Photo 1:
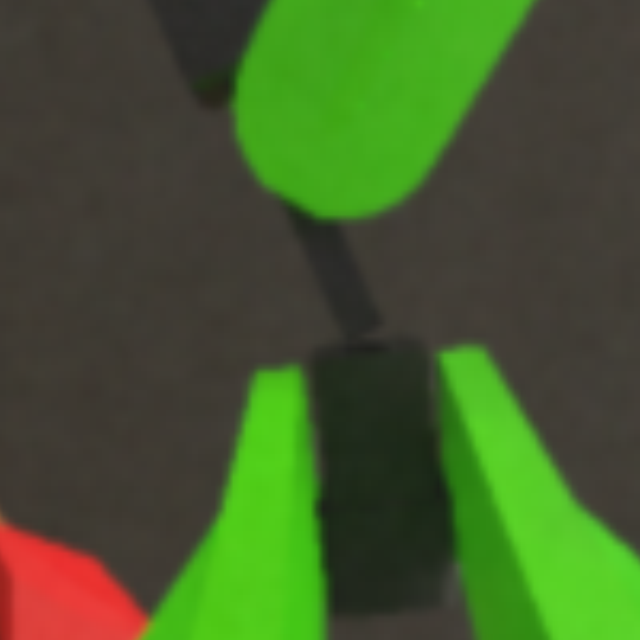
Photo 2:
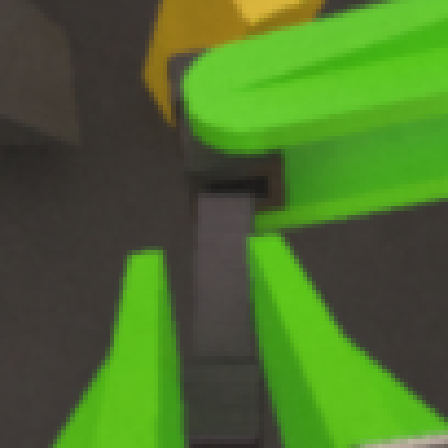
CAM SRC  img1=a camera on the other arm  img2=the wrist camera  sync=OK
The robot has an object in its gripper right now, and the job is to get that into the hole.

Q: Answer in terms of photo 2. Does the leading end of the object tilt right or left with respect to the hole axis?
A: right
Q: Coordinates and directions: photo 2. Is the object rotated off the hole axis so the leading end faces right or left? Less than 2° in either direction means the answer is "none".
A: right
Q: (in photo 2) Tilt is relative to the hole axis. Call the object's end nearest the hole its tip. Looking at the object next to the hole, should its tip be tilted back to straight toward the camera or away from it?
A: Its tip should be tilted back away from the camera.
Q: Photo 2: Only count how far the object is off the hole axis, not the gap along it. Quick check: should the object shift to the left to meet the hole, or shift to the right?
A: It should shift to the right.
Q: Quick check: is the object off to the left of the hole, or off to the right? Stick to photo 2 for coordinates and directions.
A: It's off to the left.
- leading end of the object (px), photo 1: (363, 331)
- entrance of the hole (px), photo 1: (367, 346)
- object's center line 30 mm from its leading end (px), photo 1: (256, 89)
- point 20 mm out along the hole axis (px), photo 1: (348, 167)
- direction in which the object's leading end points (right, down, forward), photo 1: [0.41, 0.90, 0.12]
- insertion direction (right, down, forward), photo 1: [0.11, 0.95, 0.28]
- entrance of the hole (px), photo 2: (237, 192)
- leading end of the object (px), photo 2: (226, 200)
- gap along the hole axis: 2 mm
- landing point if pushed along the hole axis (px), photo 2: (225, 194)
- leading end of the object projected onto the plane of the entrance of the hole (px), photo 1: (365, 345)
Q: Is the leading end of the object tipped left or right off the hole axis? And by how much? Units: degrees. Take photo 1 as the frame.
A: right, 18°
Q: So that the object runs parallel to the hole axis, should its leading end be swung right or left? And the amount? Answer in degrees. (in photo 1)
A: left, 18°
